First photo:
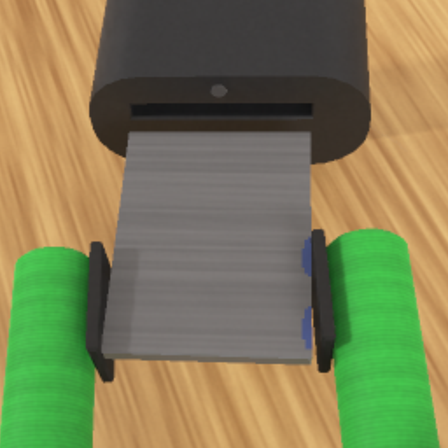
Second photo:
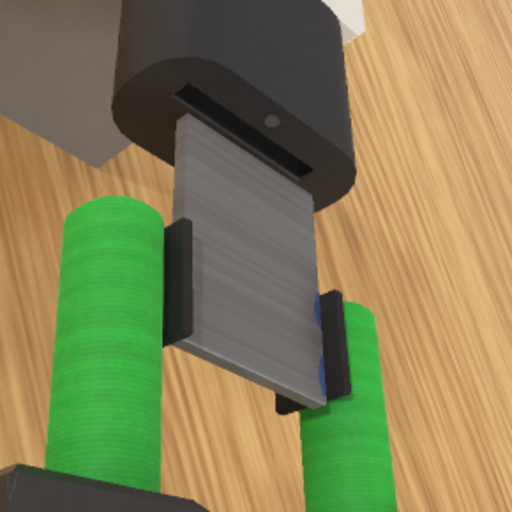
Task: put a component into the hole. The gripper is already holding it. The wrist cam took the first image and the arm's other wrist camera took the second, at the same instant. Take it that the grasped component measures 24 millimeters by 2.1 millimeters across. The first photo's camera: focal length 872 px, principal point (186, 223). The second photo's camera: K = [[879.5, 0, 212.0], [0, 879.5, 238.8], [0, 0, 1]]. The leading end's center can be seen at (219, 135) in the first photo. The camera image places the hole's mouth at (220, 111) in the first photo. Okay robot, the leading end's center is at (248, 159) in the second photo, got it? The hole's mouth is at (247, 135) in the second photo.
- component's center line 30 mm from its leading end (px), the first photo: (206, 342)
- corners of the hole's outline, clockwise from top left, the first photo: (129, 105), (312, 104), (312, 118), (132, 118)
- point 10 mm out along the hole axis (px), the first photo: (216, 171)
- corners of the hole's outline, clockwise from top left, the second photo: (174, 95), (188, 85), (314, 171), (299, 180)
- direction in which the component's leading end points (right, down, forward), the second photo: [0.01, -0.82, 0.57]
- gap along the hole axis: 4.1 mm
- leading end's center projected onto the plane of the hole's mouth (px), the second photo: (247, 136)
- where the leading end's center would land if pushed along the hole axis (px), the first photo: (220, 111)
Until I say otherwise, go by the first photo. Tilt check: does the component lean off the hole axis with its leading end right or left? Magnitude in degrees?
0 degrees
